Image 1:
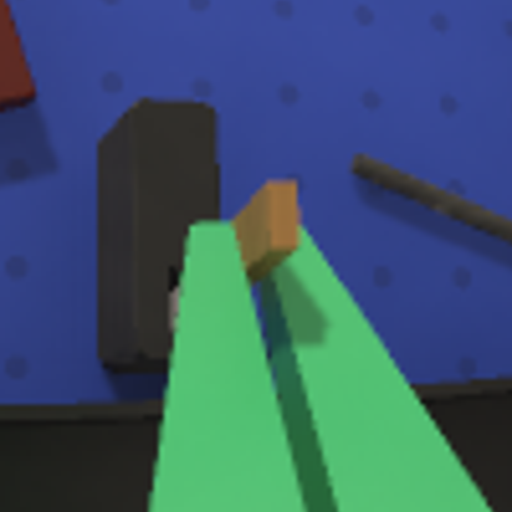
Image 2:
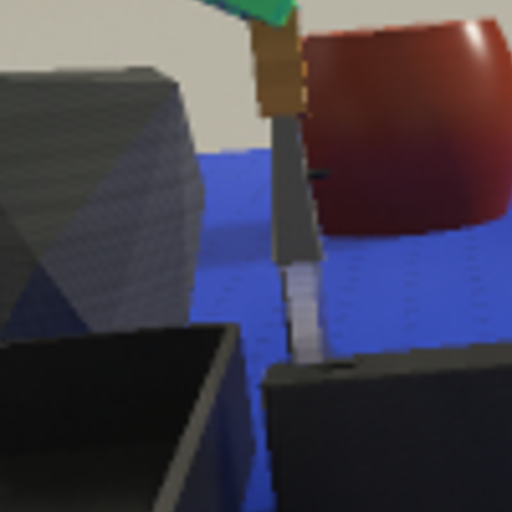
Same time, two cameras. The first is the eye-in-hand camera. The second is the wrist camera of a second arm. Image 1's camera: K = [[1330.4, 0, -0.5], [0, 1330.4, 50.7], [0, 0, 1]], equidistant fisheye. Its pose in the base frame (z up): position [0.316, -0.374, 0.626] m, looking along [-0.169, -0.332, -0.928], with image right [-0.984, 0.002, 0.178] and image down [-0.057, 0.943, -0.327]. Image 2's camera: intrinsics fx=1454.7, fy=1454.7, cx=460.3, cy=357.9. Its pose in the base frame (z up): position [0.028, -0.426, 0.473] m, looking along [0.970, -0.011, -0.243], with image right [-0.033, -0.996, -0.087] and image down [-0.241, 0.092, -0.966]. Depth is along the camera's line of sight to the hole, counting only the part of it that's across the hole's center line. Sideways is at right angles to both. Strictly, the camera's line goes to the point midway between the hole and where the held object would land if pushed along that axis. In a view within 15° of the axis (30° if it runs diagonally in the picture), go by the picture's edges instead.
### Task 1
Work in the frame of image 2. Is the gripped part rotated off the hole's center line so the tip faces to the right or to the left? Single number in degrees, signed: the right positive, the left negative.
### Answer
-0.6
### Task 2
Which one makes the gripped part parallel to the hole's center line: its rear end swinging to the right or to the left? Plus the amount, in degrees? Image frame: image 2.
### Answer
0.6° left
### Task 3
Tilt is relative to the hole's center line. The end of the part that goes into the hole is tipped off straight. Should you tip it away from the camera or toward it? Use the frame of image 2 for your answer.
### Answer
away
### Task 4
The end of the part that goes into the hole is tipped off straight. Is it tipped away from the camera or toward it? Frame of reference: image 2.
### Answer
toward
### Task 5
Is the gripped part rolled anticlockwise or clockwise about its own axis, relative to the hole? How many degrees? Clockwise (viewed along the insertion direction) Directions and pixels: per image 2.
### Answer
Hard to tell from this view: probably between 21.0° clockwise and 11.0° anticlockwise. I'd look again from closer, or from another side.
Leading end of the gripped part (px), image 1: (180, 313)
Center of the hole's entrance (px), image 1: (178, 288)
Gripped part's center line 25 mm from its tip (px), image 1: (205, 289)
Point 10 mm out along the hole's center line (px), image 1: (197, 278)
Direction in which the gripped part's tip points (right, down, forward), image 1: [-0.02, 0.33, 0.94]
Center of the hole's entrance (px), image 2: (337, 366)
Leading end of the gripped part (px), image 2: (309, 363)
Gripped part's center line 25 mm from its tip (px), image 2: (292, 203)
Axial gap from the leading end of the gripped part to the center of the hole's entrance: 0.8 mm
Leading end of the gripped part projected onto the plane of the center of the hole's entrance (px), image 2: (310, 369)
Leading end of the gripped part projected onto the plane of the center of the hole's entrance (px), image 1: (178, 313)
